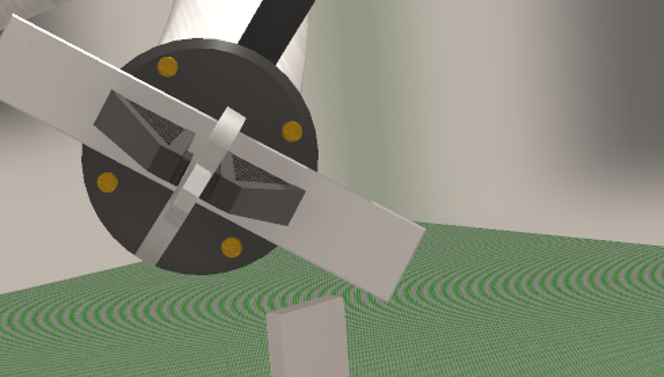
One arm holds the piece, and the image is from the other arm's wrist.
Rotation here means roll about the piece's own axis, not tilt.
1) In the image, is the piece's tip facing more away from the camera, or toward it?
toward
